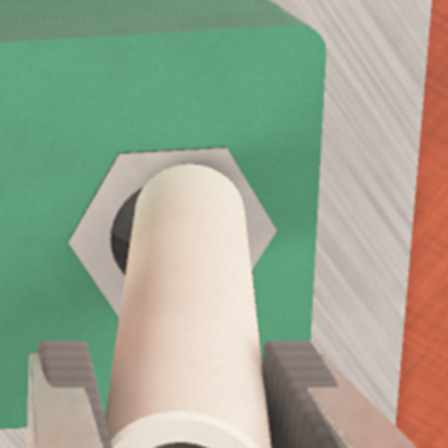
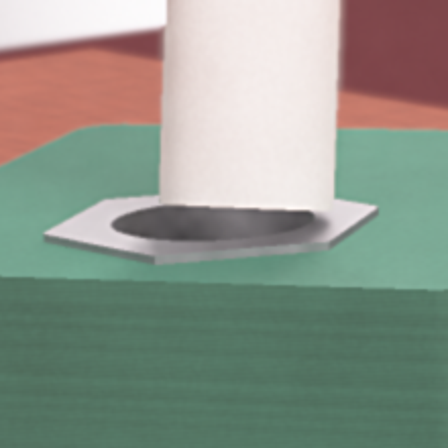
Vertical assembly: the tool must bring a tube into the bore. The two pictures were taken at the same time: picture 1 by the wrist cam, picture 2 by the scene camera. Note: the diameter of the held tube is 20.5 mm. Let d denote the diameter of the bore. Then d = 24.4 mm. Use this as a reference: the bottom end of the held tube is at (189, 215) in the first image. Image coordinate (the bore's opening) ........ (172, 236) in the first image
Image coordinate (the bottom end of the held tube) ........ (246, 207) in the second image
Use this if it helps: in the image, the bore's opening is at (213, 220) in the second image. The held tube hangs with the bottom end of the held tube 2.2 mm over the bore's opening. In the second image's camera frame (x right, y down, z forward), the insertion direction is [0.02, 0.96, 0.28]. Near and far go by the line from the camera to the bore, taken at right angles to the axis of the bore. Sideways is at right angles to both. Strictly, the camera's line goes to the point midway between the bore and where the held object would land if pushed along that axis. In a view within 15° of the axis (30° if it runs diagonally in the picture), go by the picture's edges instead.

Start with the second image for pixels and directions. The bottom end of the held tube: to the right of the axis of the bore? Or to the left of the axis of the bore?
Right

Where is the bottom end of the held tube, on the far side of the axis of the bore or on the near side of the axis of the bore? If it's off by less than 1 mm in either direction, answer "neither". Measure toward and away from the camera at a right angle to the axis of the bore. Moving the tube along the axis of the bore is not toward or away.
Near side

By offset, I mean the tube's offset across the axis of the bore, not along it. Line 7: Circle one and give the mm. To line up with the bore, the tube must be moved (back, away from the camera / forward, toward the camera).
Back, away from the camera, 4.3 mm

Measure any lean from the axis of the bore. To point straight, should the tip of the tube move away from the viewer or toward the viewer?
away

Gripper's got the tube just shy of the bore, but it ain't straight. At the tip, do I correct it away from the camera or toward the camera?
Away

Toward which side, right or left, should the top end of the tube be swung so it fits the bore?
left

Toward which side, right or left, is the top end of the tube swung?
right
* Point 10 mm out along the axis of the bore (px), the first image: (182, 257)
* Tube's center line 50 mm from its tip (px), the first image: (187, 333)
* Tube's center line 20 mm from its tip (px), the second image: (251, 36)
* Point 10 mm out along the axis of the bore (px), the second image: (208, 137)
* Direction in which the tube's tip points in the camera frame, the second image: [-0.04, 1.00, 0.09]
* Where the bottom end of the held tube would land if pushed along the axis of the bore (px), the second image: (247, 225)
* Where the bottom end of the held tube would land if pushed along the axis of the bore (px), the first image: (186, 210)

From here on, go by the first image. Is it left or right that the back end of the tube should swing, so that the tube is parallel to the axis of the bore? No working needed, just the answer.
Right

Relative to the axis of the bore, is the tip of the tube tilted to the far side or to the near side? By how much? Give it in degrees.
Far side, 6°

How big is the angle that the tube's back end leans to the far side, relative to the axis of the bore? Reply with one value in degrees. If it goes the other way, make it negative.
-6
